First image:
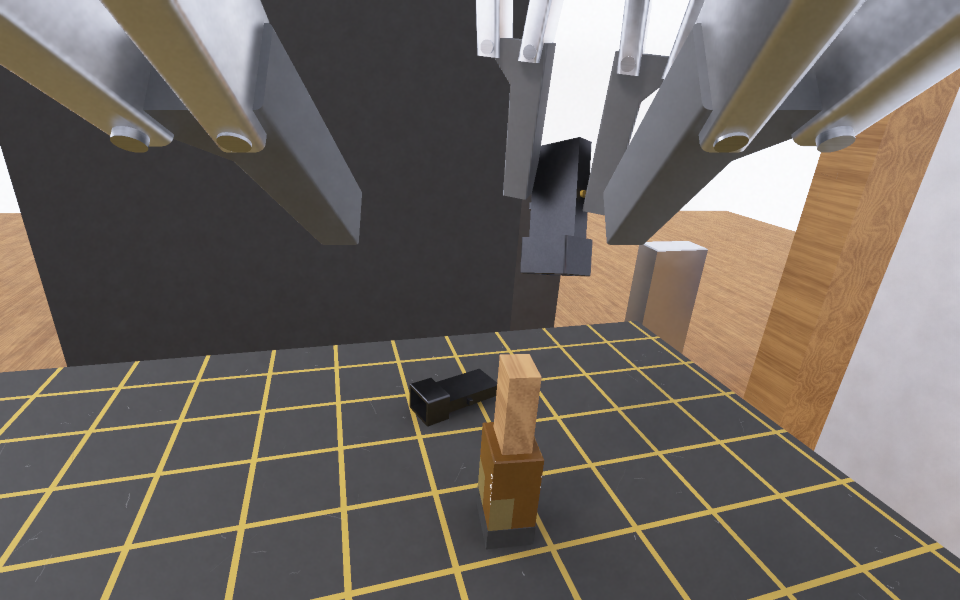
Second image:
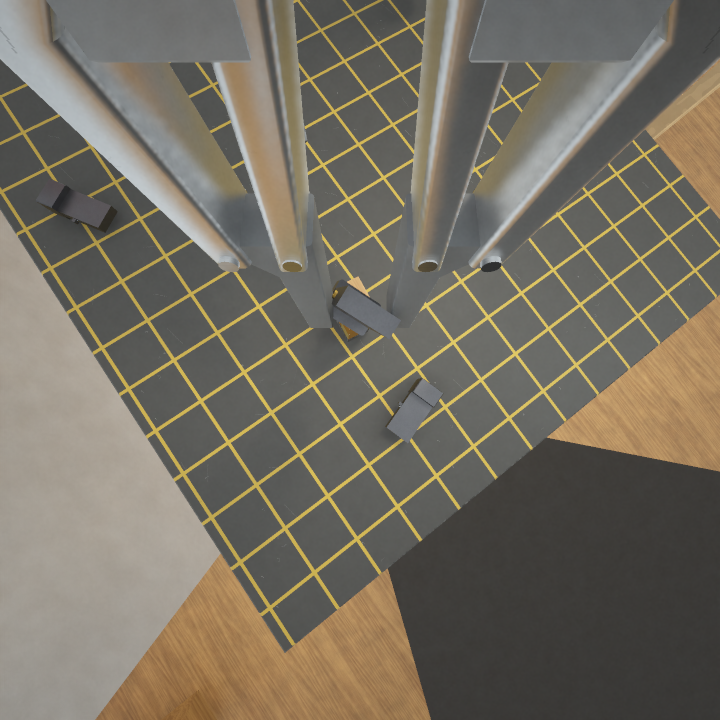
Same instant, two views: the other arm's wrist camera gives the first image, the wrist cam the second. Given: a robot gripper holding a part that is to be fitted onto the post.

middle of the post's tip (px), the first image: x=519, y=365
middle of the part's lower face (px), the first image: x=554, y=274
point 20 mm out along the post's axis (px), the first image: x=524, y=318
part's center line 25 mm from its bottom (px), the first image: x=558, y=211
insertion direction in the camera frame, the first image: [-0.06, 0.92, 0.38]
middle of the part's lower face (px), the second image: x=347, y=307
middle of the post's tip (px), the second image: x=356, y=292
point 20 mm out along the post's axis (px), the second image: x=358, y=279
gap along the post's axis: 32 mm
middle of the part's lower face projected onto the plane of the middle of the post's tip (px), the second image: x=346, y=322
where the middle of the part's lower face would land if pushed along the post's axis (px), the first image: x=545, y=346
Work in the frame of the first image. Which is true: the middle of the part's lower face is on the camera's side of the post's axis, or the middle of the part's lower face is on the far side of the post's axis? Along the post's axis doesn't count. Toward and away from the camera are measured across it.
far side
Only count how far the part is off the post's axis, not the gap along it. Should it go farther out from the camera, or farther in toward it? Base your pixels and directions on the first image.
Farther in toward the camera, 18 mm.
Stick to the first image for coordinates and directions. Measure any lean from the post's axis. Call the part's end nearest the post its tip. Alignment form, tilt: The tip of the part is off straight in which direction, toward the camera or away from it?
The tip is off straight by 20° toward the camera.
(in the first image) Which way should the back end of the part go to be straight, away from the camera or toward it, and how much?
Toward the camera, 20 degrees.
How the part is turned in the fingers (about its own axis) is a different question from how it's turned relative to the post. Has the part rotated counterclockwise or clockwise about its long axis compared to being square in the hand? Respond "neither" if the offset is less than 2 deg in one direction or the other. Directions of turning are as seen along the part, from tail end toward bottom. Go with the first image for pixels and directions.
clockwise
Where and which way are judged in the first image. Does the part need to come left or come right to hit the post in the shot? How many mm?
Left, 9 mm
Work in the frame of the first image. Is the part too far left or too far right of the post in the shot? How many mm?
Right, 9 mm
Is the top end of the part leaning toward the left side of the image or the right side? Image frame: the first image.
Left side
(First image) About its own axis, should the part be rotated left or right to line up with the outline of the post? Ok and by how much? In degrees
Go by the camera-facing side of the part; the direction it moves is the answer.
32 deg left
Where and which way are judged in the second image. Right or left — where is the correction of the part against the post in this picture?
Right
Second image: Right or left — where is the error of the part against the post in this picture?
Left
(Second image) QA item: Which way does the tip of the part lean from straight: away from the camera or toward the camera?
The tip leans 19° away from the camera.
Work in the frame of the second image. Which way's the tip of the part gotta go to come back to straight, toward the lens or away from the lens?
Toward
